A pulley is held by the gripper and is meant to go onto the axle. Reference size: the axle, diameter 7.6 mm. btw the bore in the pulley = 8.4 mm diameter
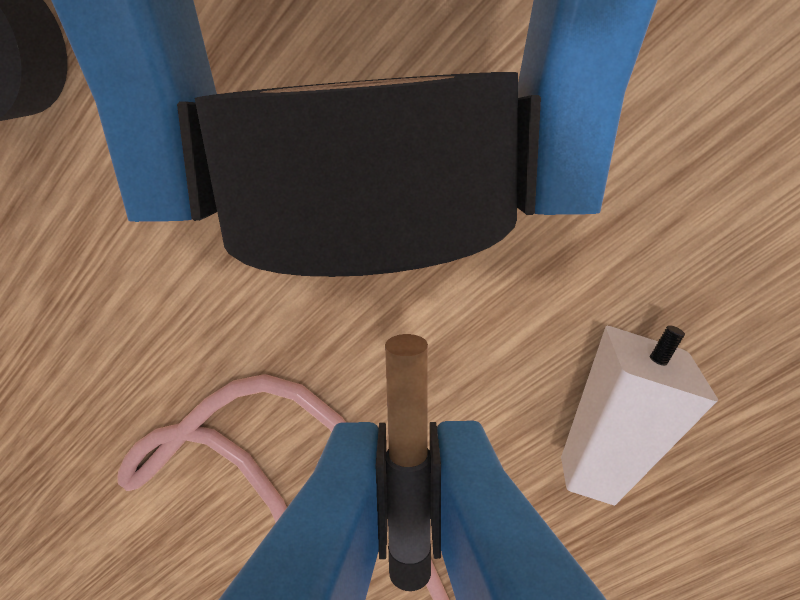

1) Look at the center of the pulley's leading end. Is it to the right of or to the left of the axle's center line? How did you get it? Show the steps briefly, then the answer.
Leading end at (371, 228), axle at (406, 344)
Gap along the axis ≈ 22.8 mm
Pushed straight on, it lands at (376, 352)
Its miss has a component of 29.7 px left
Scale that way ≈ 5.67 px/mm
Offset = 29.7 / 5.67 = 5.2 mm
Final answer: left
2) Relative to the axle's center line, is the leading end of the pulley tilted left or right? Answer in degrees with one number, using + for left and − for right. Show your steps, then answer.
Leading end at (371, 228)
20 mm back along its center line: (358, 93)
If it were straight, that would be at (365, 93)
The difference has a component of 7.2 px left
At about 7.06 px/mm, that's 7.2 / 7.06 = 1.0 mm
Its back end leans asin(1.0 / 20) = 3° that way, so its leading end points right
Final answer: -3
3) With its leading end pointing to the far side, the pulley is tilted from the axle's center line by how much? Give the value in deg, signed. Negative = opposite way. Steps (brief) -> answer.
Leading end at (371, 228)
20 mm back along its center line: (358, 93)
If it were straight, that would be at (365, 93)
The difference has a component of 1.3 px to the far side
At about 0.9 px/mm, that's 1.3 / 0.9 = 1.4 mm
Its back end leans asin(1.4 / 20) = 4° that way, so its leading end points to the near side
Final answer: -4
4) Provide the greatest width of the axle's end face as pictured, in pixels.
42 px
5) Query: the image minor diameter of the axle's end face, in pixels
22 px
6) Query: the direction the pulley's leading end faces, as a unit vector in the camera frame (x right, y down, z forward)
[0.07, 0.92, 0.38]
